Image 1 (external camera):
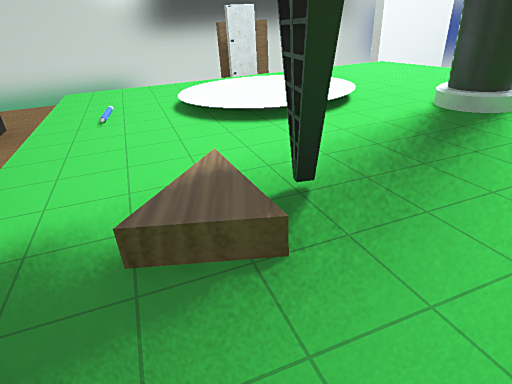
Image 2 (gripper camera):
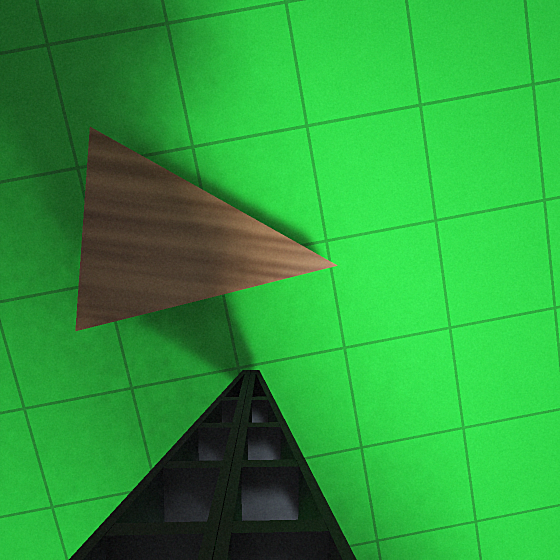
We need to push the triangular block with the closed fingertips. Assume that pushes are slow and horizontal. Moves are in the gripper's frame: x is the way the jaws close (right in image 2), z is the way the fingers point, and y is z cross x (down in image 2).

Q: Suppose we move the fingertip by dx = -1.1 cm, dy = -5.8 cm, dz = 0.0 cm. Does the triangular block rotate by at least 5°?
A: Yes

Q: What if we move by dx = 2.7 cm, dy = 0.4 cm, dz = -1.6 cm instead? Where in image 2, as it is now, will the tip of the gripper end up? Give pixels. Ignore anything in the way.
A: (315, 410)

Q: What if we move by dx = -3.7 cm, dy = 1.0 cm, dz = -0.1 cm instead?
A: (170, 406)
